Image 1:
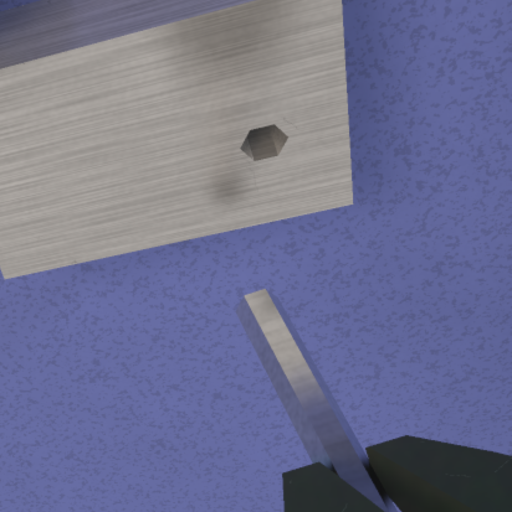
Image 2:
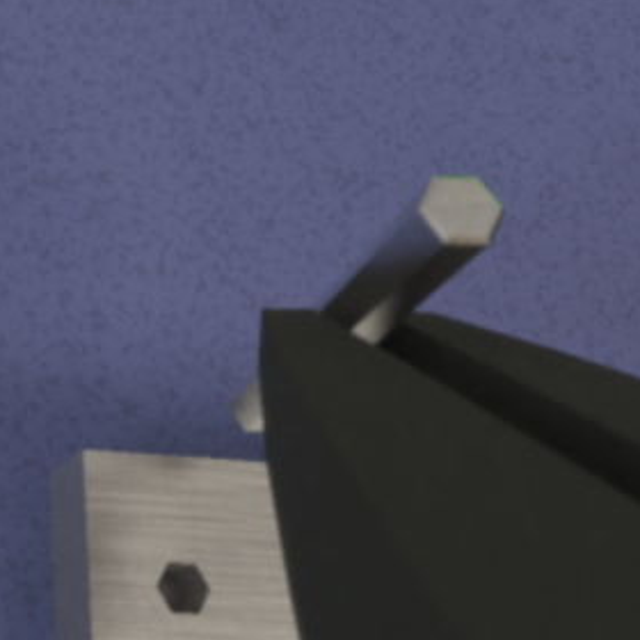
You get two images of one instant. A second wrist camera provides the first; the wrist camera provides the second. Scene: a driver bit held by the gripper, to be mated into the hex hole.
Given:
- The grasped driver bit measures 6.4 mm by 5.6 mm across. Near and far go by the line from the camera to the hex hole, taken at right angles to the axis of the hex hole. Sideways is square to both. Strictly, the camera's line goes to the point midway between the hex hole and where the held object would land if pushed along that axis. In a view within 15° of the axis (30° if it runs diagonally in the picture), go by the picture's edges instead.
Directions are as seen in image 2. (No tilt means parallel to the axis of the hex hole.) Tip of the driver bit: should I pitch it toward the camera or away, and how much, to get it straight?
Toward, 9.1°

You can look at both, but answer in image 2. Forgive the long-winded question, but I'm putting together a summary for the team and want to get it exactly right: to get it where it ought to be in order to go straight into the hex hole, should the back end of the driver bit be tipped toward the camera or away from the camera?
Away

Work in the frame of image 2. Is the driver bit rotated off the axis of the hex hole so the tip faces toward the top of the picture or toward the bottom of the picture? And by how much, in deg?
down, 4.0°

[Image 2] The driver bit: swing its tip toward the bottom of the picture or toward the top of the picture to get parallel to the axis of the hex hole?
up

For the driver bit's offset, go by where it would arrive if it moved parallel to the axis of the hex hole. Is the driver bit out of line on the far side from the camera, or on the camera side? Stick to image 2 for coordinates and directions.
On the far side from the camera, 12.9 mm.

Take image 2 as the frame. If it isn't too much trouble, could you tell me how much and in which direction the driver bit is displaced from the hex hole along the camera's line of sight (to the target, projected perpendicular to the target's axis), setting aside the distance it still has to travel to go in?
12.9 mm away from the camera

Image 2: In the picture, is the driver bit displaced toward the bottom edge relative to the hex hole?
No

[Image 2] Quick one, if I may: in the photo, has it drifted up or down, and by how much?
Up, 15.0 mm
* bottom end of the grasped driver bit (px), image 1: [255, 302]
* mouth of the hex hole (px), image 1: [264, 142]
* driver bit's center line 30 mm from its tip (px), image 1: [340, 460]
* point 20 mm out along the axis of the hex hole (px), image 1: [293, 238]
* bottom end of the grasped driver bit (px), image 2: [255, 407]
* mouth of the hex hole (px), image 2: [183, 588]
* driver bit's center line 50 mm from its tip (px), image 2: [403, 265]
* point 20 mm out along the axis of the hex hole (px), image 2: [253, 566]
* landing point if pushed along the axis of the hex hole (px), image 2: [213, 431]
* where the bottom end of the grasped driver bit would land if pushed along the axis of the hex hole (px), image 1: [240, 244]

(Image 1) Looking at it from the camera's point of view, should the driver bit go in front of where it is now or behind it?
front

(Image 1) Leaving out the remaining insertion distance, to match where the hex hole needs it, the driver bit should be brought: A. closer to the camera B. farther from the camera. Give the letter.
A

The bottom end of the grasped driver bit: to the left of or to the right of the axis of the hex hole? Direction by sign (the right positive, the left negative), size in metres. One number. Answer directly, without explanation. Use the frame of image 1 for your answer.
-0.0071

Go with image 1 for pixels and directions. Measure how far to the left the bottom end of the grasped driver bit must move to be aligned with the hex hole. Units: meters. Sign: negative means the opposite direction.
-0.0071

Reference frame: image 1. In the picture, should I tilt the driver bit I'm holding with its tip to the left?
No

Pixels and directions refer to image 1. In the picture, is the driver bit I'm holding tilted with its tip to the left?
Yes
